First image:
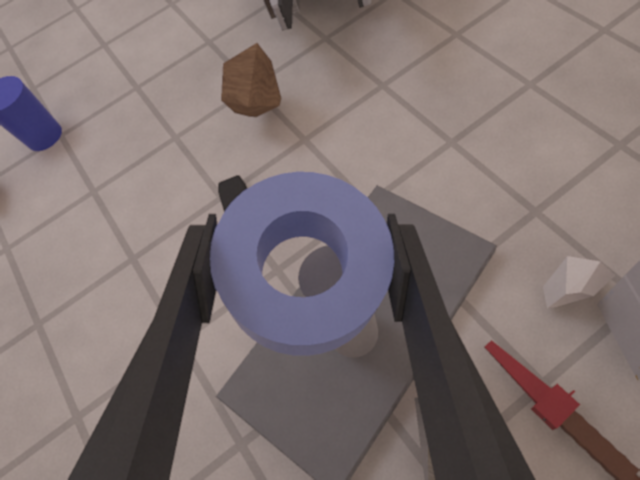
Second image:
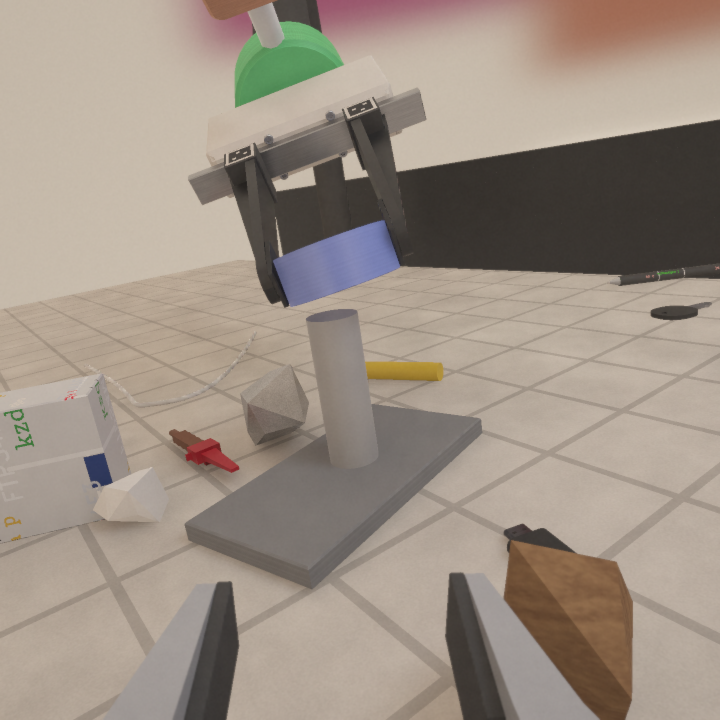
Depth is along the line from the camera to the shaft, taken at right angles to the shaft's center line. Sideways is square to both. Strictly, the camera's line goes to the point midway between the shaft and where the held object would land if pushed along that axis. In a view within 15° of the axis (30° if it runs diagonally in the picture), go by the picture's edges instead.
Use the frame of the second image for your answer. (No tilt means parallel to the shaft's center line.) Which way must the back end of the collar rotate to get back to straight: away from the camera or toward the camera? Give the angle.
Toward the camera, 7°

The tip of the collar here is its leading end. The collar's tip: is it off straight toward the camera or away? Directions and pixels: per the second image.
Toward, by 7°.

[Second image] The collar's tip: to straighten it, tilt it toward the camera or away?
Away, by 7°.

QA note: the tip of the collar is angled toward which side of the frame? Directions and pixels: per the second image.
Right

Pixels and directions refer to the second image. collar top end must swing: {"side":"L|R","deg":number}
{"side":"R","deg":11}

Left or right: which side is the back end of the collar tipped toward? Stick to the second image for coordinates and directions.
Left

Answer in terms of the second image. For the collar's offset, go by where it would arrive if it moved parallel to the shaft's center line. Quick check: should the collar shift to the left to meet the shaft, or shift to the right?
It should shift to the left.

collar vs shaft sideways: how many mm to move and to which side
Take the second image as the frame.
7.0 mm, left

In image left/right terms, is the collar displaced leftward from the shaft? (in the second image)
No

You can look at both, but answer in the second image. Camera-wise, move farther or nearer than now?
Nearer

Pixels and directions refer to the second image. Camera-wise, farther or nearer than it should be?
Farther

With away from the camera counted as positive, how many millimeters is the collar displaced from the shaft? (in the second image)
3.0 mm
